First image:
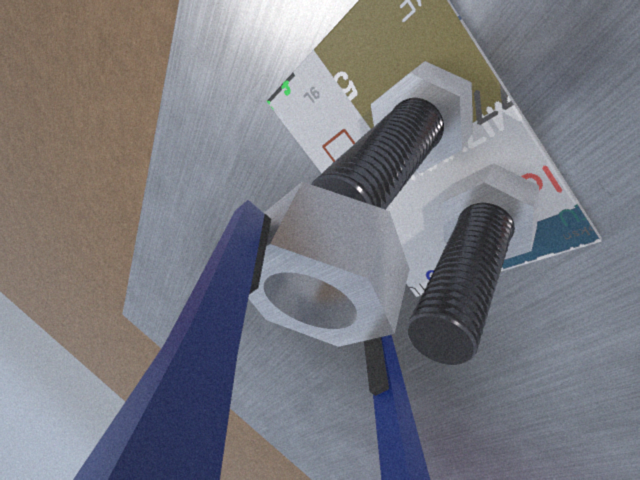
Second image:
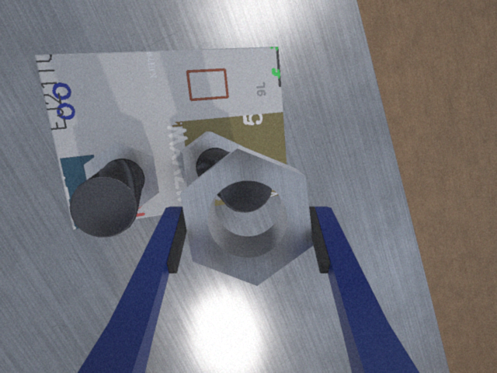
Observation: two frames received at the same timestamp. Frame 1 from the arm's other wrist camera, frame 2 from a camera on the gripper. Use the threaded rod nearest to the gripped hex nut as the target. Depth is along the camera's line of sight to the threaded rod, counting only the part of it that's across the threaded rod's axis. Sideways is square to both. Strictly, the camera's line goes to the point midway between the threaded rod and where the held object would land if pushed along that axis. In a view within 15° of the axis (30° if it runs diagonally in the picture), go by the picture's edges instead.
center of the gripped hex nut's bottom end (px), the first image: (333, 241)
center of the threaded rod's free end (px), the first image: (337, 209)
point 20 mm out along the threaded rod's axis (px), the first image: (304, 245)
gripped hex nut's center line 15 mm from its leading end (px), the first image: (316, 285)
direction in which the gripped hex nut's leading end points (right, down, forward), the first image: [0.31, -0.75, 0.59]
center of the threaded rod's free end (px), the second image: (247, 186)
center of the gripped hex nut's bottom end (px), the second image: (247, 204)
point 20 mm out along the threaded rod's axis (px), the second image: (262, 195)
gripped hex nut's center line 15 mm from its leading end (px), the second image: (247, 215)
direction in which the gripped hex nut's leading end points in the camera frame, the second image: [0.00, -0.17, 0.98]
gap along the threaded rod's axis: 14.2 mm
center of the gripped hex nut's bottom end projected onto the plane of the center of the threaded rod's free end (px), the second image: (238, 197)
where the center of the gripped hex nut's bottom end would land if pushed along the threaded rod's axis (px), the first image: (355, 216)
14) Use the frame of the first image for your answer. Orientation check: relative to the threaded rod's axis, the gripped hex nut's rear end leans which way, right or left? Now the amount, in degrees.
right, 15°
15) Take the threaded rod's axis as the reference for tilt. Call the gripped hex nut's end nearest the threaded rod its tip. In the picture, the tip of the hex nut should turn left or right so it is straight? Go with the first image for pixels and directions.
right
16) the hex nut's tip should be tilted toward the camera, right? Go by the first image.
no
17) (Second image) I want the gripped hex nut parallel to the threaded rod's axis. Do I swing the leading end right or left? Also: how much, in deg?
left, 16°
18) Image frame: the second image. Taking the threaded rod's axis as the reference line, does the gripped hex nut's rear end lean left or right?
left
